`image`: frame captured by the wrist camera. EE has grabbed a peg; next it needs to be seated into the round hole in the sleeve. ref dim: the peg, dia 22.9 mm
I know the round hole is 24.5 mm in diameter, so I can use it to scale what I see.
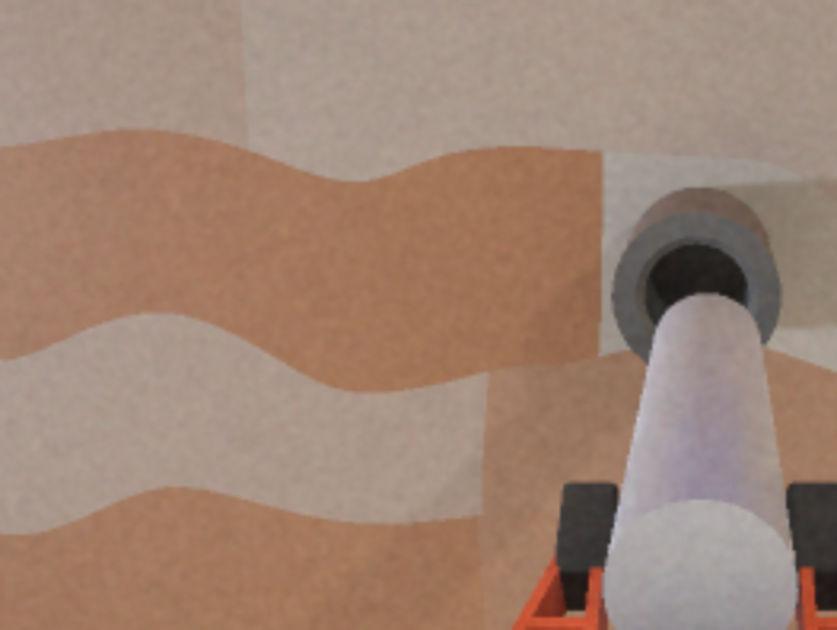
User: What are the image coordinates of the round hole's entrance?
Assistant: (696, 298)
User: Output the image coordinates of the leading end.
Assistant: (707, 346)
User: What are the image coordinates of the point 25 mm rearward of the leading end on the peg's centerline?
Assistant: (706, 379)
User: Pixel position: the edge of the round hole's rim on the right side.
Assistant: (749, 298)
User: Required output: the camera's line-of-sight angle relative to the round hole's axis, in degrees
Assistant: 12
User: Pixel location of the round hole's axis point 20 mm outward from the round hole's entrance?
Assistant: (695, 318)
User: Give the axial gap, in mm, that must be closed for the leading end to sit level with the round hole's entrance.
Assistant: Hard to tell when looking along the axis: probably 8 to 34 mm. A side view would help.
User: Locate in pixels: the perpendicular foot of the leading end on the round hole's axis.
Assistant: (694, 321)
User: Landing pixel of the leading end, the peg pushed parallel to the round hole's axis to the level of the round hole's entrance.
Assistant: (708, 321)
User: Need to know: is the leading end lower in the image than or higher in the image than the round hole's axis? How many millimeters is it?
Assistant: 5 mm lower
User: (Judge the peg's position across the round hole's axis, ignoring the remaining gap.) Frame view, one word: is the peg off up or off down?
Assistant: down
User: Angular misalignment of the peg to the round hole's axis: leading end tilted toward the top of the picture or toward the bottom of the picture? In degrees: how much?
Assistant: 0°
